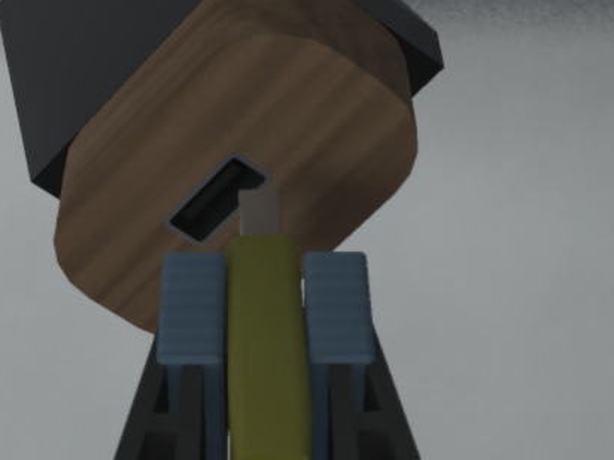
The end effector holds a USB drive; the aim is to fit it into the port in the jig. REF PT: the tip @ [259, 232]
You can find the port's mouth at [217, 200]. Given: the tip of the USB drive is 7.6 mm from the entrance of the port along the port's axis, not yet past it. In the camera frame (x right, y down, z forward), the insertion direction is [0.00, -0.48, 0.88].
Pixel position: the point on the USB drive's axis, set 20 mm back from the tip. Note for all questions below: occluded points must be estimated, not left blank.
[265, 349]
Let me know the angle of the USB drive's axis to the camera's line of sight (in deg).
36.2 deg
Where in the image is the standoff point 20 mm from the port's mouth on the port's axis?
[214, 317]
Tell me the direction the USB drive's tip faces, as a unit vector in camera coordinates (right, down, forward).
[-0.02, -0.42, 0.91]
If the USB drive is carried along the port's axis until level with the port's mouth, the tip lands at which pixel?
[258, 190]
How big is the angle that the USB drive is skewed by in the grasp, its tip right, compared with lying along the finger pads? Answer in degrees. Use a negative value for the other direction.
-1.6
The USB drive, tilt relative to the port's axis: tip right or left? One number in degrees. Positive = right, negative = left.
-1.1
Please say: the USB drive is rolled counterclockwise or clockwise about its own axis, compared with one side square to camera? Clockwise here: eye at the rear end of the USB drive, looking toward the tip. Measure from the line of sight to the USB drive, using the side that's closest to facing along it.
Clockwise
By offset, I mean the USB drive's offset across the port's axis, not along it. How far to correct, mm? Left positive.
4.9 mm
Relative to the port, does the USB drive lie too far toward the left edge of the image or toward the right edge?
It lies too far toward the right edge.
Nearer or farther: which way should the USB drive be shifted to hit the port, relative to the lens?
Farther
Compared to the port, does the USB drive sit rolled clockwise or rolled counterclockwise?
Counterclockwise
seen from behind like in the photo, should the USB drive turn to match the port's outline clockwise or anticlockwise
clockwise
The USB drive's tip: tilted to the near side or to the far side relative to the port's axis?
Far side
